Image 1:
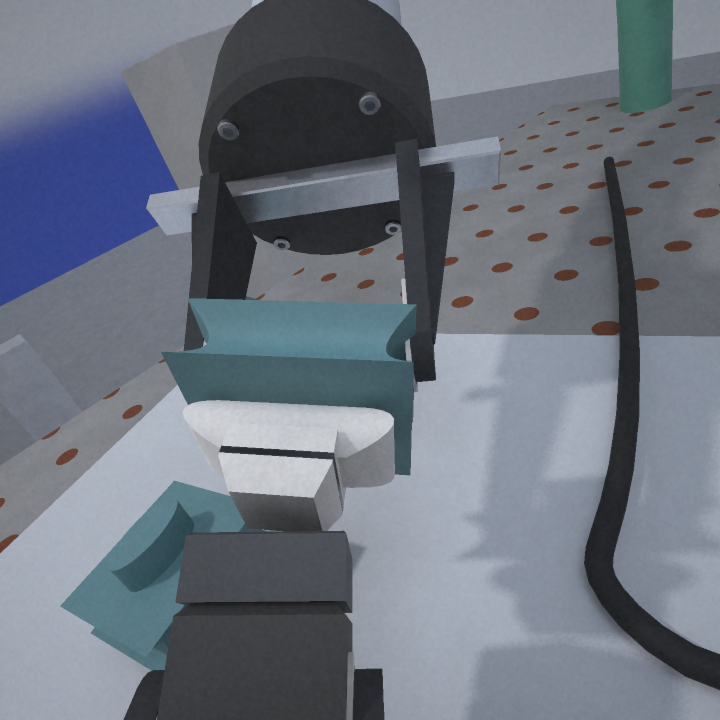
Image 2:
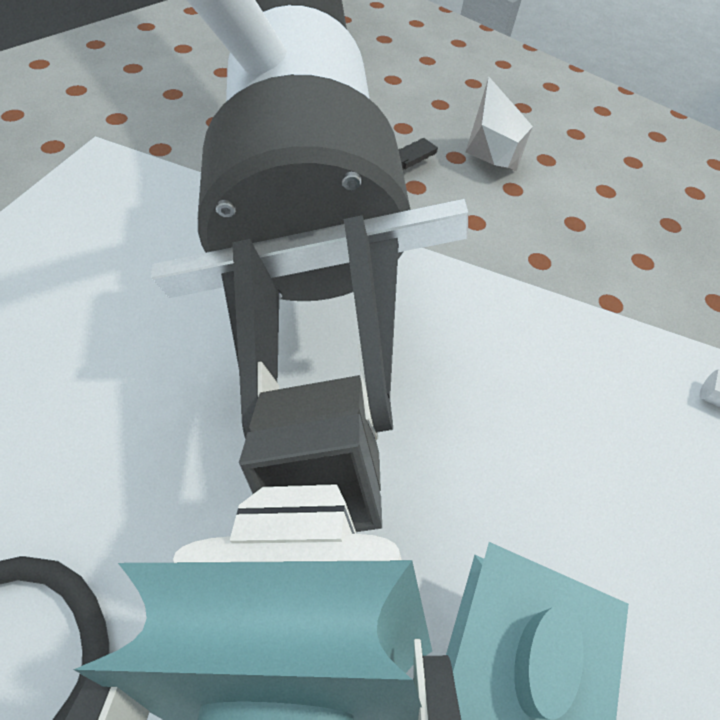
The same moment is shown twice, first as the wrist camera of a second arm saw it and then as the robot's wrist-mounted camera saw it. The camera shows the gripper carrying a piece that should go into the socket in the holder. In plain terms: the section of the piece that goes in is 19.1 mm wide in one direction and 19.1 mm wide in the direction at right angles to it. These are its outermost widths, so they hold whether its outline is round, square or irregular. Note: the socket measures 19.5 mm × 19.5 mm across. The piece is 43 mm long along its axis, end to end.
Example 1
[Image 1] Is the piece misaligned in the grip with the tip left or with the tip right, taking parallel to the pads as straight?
Left

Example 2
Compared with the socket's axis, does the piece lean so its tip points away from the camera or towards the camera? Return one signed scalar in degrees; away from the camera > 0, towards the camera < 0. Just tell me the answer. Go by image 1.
-11

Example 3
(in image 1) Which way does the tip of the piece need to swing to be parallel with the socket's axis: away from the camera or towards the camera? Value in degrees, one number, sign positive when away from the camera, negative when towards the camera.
11

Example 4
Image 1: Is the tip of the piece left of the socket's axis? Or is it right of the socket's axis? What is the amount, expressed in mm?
0.5 mm left

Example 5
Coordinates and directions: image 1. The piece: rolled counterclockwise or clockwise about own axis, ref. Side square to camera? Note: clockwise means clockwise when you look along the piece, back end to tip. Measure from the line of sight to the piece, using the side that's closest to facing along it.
Clockwise

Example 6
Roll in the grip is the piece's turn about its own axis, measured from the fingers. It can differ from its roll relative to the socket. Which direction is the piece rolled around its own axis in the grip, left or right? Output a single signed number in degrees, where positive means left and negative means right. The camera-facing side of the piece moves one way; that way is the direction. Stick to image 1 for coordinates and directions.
-7

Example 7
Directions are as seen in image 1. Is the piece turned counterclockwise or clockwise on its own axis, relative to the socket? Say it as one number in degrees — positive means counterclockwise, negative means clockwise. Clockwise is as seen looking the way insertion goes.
-3

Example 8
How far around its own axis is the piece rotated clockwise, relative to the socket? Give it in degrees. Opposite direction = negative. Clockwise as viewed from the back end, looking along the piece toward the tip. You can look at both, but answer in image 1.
3

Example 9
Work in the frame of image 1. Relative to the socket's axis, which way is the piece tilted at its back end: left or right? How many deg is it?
8 degrees right

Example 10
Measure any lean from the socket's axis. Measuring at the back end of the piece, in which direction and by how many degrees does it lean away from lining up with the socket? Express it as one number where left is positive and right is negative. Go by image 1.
-8°

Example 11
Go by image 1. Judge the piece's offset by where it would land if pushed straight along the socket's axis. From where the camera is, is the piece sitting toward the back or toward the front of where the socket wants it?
front

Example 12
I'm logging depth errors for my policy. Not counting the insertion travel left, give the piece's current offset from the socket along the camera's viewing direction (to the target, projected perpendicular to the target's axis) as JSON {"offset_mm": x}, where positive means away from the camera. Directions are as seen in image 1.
{"offset_mm": -2.7}

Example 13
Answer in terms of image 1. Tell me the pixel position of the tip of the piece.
[278, 514]

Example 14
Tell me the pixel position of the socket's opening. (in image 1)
[279, 545]

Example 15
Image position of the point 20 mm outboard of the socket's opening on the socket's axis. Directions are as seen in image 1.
[286, 435]

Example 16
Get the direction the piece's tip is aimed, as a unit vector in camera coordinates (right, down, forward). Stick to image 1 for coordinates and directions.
[-0.11, 0.74, -0.66]

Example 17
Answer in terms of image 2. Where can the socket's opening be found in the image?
[313, 498]

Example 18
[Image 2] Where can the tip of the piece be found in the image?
[308, 506]

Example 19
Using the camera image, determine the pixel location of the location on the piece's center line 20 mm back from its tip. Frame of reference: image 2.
[291, 615]

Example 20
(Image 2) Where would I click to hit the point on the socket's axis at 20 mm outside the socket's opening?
[303, 586]

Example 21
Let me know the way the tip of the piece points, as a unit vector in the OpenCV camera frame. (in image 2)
[0.07, -0.69, 0.72]

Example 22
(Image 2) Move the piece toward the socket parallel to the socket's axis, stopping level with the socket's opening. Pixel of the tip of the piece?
[310, 488]

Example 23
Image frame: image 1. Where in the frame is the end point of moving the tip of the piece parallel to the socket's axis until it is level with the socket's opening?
[276, 542]
